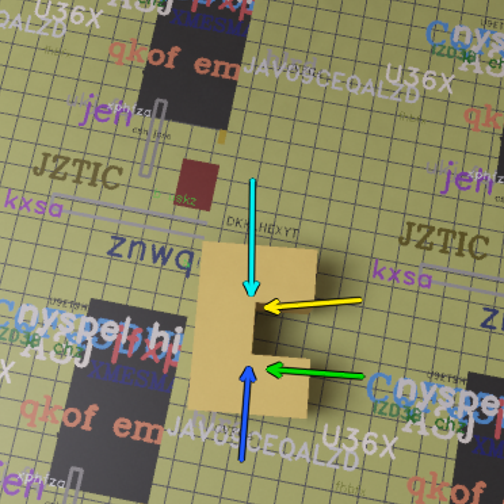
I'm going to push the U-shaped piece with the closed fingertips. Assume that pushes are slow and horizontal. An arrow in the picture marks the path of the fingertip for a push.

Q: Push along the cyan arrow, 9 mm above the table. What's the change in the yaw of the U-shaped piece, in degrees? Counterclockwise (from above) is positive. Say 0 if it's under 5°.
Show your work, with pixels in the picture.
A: The push goes from (252, 180) to (251, 293).
In the picture, it goes mostly down.
The center of mass is at (248, 330).
The push's line passes through the center of mass.
Pushing down, through the center of mass, slides it with almost no turn.
Answer: 0
